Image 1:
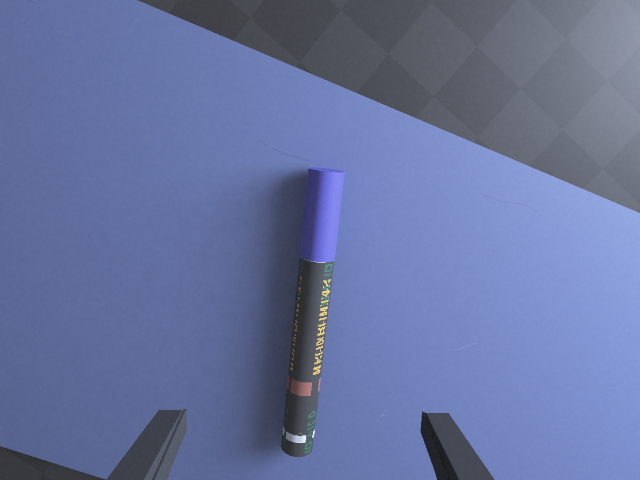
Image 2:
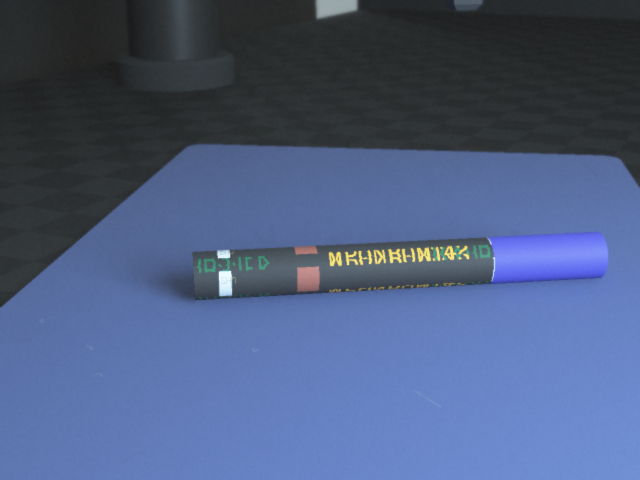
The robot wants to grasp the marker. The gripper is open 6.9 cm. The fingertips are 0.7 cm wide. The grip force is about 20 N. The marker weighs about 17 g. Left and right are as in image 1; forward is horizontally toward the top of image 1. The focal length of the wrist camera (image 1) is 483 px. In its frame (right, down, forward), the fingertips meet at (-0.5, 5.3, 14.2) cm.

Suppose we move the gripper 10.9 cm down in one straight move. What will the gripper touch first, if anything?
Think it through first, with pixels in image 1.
Path of the gripper's tip: (304, 420) to (307, 294)
Height above the table: 9.6 cm to -1.3 cm
After 9.6 cm, a finger hits the table at (379, 298).
Answer: The table

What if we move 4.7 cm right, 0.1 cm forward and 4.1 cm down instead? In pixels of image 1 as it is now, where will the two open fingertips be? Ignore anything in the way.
(339, 350) and (520, 353)

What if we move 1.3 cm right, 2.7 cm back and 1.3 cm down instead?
(239, 468) and (445, 470)
